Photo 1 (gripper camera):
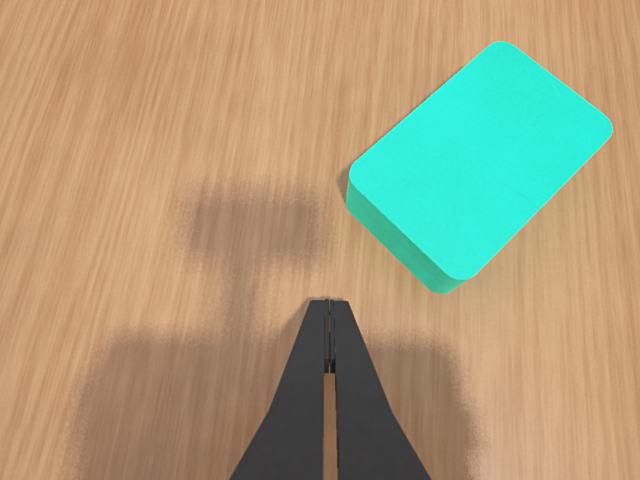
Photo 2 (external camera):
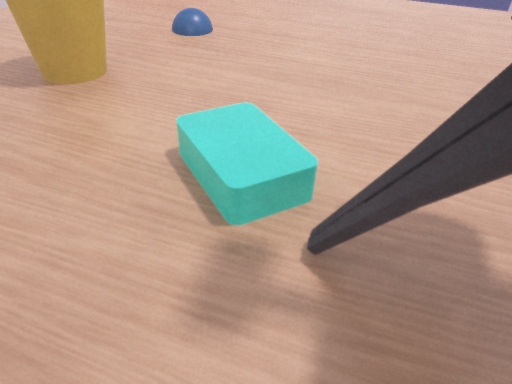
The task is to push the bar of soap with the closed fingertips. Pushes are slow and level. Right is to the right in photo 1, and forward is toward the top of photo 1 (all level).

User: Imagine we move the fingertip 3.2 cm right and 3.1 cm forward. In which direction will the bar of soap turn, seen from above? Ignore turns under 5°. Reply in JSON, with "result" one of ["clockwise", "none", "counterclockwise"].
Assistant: {"result": "none"}

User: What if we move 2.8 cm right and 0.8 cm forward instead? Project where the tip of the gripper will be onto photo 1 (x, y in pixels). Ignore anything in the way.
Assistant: (413, 281)
